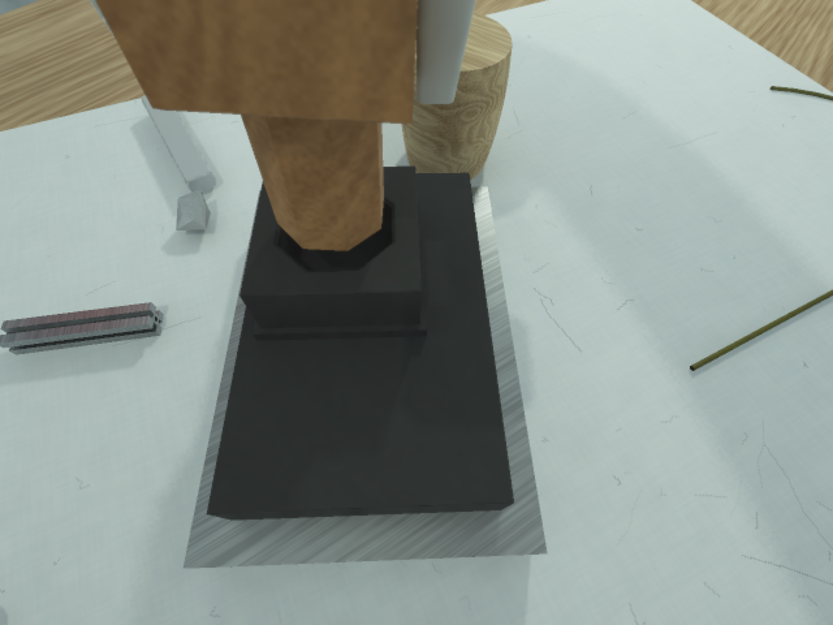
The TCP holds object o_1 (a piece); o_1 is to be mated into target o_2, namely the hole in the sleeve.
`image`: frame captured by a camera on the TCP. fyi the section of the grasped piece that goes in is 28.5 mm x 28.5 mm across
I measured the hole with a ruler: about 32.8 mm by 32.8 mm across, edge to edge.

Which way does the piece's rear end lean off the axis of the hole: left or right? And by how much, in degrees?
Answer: 2° right
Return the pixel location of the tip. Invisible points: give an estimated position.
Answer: (332, 211)
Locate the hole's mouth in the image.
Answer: (336, 223)
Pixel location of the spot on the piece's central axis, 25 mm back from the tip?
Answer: (319, 136)
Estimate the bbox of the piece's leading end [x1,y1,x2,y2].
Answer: [281, 177, 381, 250]
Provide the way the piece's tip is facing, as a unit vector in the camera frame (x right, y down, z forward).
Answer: [-0.05, 0.50, 0.86]
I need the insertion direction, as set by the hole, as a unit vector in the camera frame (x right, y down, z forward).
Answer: [-0.01, 0.50, 0.87]
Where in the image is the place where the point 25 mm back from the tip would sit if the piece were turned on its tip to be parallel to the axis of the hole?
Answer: (315, 136)
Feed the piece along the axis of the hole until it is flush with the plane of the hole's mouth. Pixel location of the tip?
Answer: (335, 223)
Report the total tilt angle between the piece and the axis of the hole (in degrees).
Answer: 2
